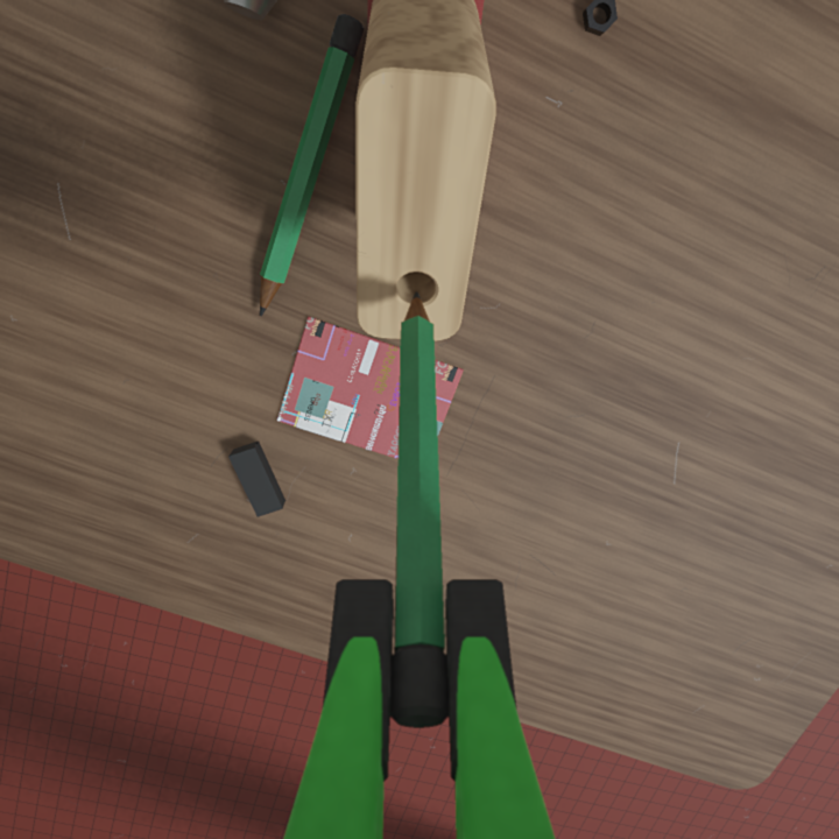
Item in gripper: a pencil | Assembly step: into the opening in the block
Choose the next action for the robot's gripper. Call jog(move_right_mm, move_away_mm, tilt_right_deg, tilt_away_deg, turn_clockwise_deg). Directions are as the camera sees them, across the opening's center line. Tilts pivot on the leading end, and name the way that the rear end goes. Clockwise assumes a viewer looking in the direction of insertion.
jog(-0.1, 0.1, 0, 0, 0)
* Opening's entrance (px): (416, 289)
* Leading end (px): (416, 293)
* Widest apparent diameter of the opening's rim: 40 px
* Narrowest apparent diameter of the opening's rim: 33 px
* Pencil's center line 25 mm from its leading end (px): (417, 359)
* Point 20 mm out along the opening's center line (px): (415, 340)
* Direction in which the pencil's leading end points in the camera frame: [-0.01, -0.76, 0.65]
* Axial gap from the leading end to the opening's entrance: 1.6 mm
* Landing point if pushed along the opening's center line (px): (416, 289)
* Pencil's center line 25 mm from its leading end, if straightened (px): (416, 359)
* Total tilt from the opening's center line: 0°
